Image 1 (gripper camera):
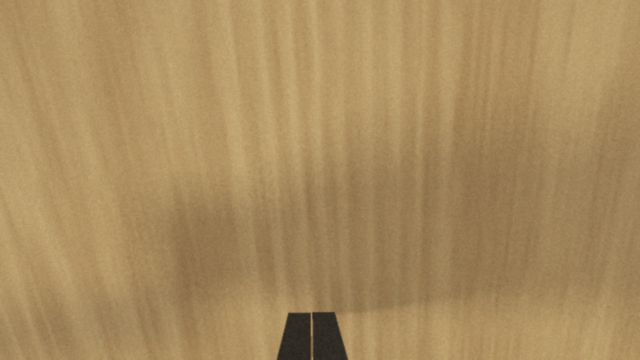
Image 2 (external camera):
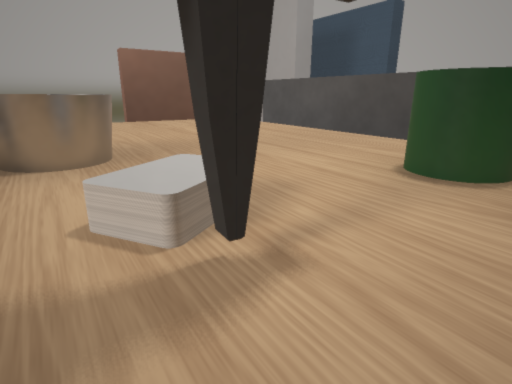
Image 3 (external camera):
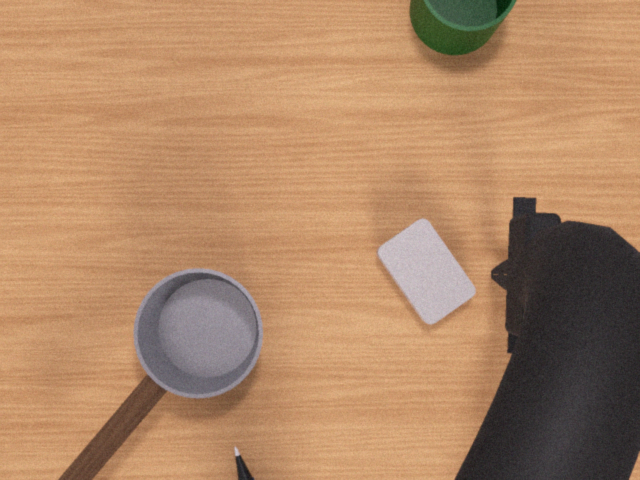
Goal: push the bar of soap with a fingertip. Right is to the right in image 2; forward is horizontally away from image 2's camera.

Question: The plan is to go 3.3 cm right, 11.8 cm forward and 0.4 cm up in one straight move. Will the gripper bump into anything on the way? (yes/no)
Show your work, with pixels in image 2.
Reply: Path of the gripper's tip: (229, 235) to (286, 164)
Height above the table: 1.1 cm to 1.5 cm
Nothing is in the way.
Answer: no
